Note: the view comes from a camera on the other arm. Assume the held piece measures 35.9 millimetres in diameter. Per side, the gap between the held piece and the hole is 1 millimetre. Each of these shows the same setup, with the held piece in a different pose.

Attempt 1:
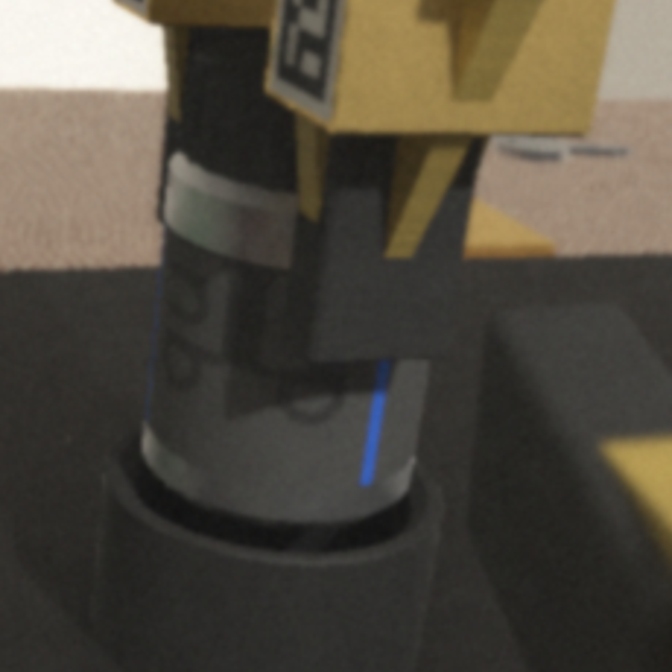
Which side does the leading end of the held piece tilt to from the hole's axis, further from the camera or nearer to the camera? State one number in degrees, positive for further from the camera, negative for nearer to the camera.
0
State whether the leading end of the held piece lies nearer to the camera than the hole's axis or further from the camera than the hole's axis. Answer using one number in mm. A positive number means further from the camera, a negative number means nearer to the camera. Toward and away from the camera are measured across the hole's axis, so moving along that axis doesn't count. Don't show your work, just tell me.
0.0
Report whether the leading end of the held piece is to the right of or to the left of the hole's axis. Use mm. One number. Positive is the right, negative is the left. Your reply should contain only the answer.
0.0
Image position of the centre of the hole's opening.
(274, 476)

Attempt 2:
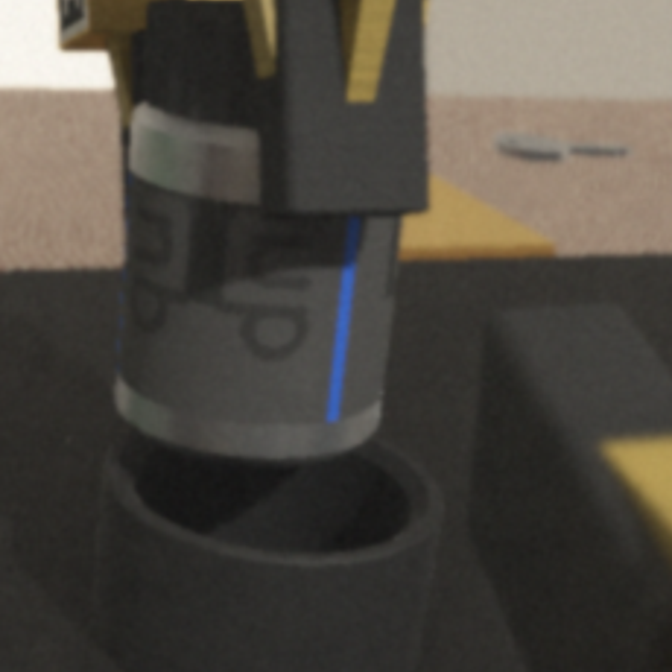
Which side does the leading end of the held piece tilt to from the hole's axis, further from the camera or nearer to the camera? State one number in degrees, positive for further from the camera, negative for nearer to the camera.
-2
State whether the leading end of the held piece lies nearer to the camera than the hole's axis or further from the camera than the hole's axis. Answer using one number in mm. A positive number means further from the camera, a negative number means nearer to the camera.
5.0
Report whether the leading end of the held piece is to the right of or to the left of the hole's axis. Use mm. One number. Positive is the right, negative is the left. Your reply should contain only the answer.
-4.8
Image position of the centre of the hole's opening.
(274, 476)

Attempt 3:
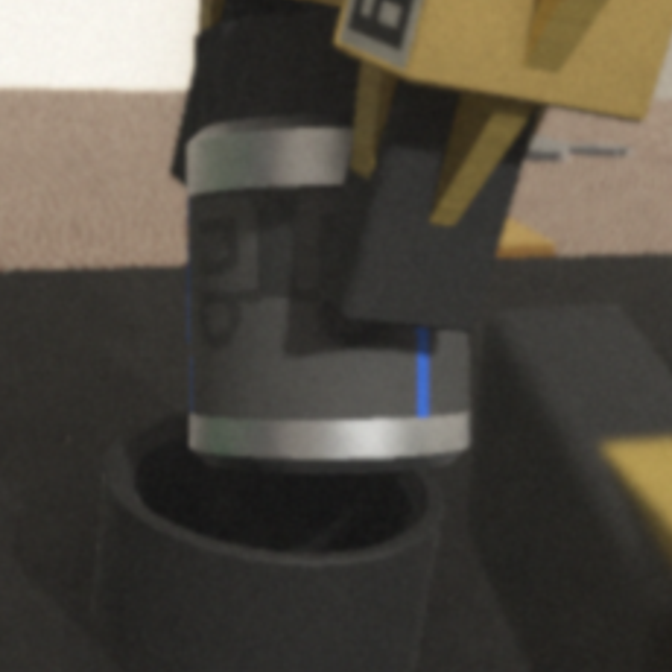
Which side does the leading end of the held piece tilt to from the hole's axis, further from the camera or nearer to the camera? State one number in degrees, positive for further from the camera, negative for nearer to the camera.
-19
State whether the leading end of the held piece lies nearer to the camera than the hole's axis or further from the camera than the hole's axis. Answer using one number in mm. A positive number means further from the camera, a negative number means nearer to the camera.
-5.2
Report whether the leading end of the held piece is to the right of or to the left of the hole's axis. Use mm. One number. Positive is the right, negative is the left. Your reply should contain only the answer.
6.8
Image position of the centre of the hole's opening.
(274, 476)

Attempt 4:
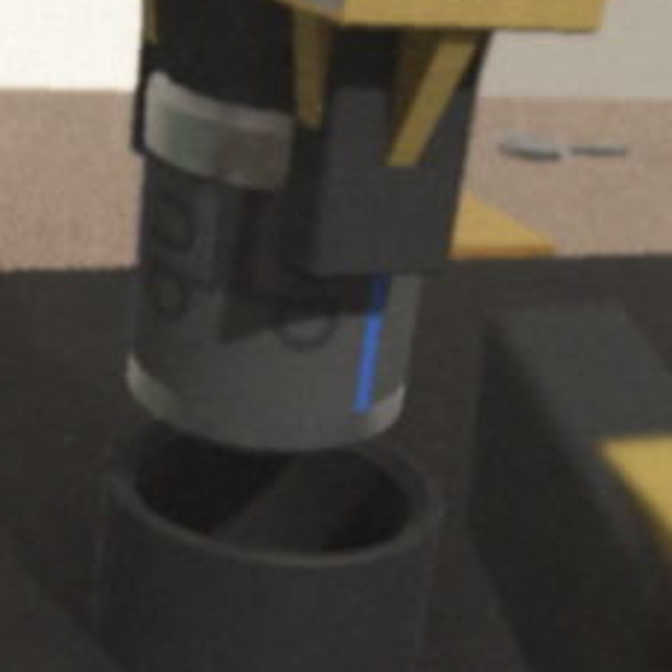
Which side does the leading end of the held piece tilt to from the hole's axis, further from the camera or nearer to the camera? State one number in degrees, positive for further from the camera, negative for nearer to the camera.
3
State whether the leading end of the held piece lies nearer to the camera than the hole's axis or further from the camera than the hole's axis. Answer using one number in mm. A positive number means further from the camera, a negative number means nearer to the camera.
-1.1
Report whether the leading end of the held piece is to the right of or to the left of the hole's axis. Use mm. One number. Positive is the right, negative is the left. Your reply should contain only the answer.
-2.8
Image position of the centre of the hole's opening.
(274, 476)

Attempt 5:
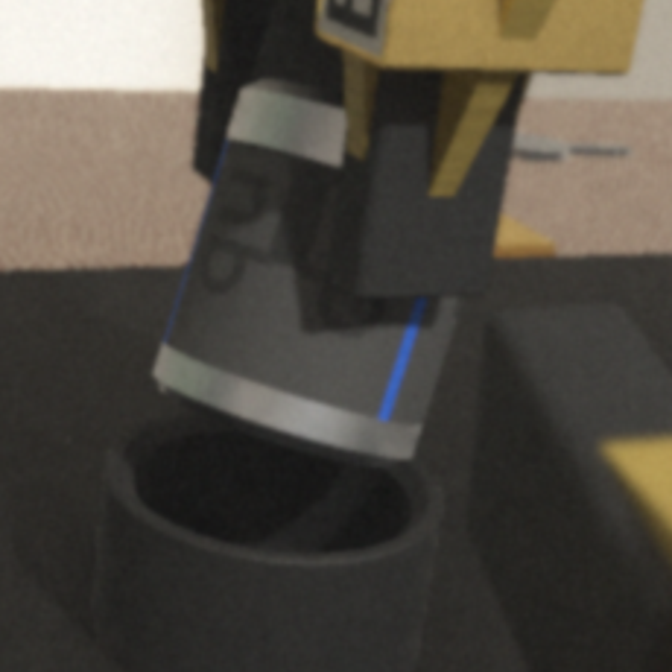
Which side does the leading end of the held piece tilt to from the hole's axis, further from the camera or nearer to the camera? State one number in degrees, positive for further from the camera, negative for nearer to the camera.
-17
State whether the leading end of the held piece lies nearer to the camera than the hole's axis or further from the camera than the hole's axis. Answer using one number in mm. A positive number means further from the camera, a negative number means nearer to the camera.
-0.3
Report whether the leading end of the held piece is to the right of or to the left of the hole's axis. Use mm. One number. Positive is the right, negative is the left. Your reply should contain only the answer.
-0.3
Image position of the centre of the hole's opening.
(274, 476)

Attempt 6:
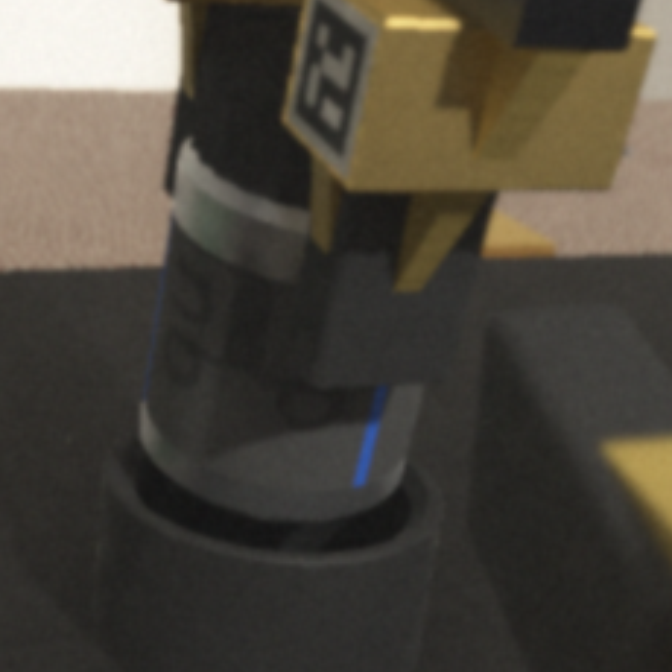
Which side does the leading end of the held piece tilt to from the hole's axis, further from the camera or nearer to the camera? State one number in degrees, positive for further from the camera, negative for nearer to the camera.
8
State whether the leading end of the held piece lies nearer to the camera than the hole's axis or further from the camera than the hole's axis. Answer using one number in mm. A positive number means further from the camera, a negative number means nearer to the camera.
2.1
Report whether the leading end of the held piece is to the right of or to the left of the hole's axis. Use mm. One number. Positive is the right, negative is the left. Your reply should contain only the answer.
-1.1
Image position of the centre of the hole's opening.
(274, 476)

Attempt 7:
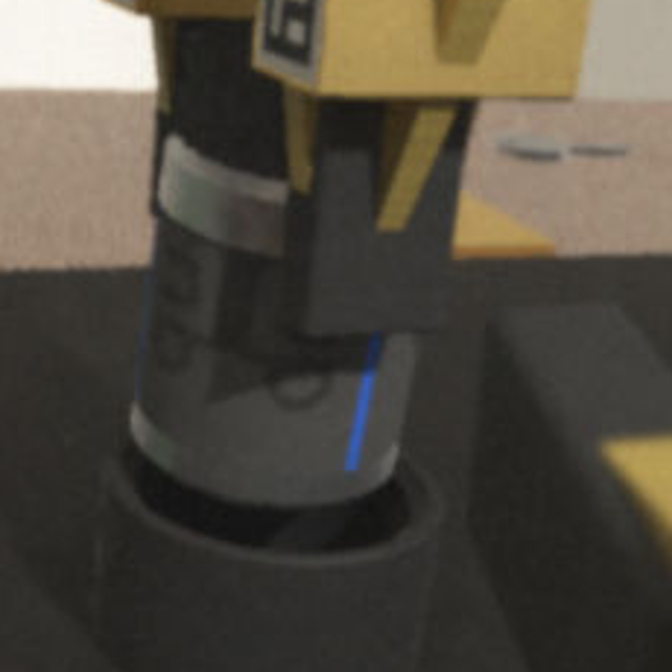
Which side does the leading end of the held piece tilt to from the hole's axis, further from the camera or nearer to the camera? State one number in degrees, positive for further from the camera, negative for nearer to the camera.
2
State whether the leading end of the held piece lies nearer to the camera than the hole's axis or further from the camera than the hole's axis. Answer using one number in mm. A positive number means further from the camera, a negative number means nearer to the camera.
2.7
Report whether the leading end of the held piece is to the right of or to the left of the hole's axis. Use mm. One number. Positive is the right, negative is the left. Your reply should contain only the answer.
-2.2
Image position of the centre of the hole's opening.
(274, 476)

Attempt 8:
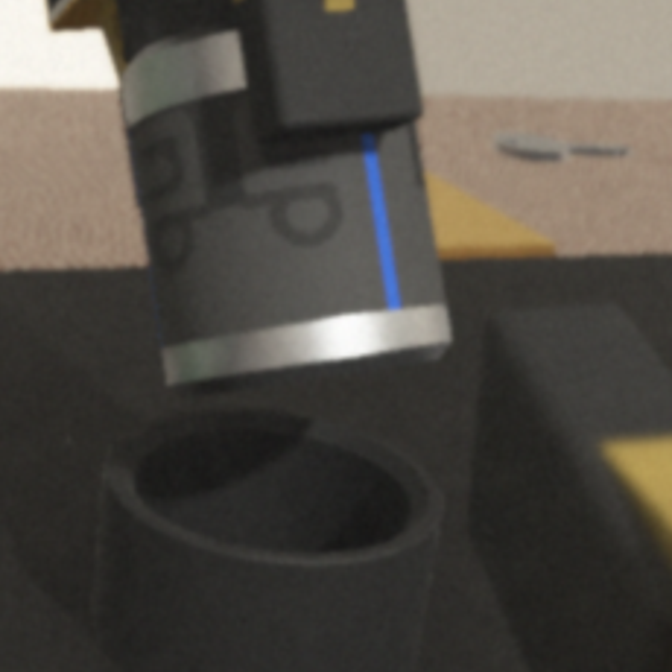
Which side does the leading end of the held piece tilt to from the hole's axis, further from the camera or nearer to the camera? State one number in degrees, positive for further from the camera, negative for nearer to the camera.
-22
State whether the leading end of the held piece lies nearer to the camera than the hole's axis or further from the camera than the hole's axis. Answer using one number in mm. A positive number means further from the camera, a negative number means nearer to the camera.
-7.8
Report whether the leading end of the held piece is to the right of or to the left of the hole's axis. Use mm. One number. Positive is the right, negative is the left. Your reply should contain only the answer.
3.1
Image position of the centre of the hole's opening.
(274, 476)
